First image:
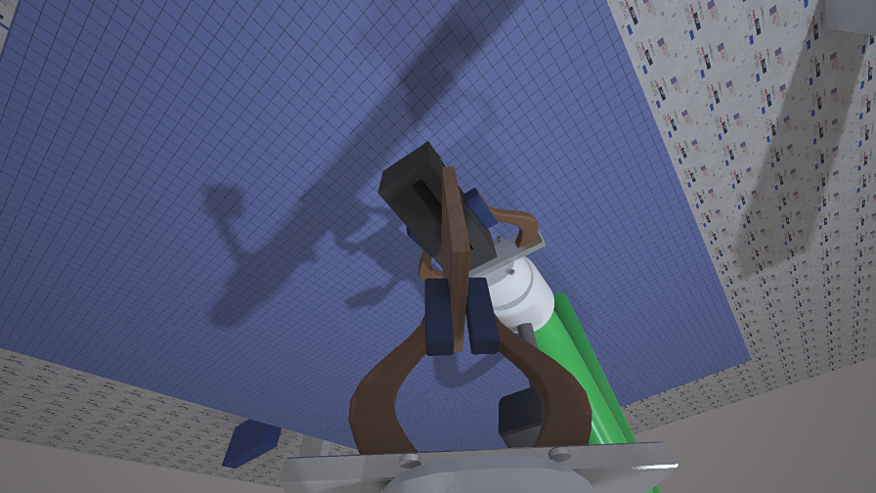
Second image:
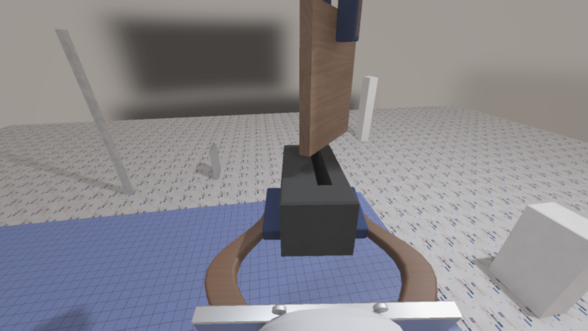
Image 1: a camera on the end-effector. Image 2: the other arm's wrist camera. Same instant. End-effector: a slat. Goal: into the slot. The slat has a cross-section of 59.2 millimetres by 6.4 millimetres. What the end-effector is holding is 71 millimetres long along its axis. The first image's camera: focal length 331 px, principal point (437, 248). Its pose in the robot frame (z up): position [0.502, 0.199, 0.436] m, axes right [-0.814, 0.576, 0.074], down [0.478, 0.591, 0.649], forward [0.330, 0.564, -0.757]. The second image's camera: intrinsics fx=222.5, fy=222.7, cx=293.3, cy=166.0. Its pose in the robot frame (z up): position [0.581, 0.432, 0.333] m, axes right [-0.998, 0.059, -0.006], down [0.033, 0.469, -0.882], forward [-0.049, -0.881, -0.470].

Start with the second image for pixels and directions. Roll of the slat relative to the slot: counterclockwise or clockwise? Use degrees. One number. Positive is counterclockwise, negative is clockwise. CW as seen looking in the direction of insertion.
-33
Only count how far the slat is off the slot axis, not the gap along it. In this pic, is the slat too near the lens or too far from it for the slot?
Too far
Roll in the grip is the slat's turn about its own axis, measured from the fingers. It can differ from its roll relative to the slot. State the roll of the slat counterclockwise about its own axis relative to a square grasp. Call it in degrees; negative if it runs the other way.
0
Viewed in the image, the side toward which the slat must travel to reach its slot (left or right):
Left
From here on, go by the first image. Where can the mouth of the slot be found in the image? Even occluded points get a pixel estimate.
(444, 219)
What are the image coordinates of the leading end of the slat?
(447, 215)
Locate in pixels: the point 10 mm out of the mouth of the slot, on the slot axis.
(445, 228)
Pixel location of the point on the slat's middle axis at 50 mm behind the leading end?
(454, 274)
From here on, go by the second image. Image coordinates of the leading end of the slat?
(326, 141)
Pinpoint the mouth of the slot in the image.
(318, 162)
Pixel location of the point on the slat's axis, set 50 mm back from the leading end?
(331, 55)
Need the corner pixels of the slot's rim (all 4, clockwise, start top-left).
(308, 147), (318, 146), (332, 185), (317, 185)
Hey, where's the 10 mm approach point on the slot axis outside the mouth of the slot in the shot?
(318, 147)
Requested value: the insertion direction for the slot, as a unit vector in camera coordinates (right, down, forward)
[0.01, 0.91, 0.40]
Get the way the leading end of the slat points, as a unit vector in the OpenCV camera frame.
[0.01, 0.91, 0.42]
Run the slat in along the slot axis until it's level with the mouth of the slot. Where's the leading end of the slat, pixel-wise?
(326, 157)
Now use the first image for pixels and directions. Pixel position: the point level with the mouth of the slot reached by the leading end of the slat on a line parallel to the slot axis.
(446, 205)
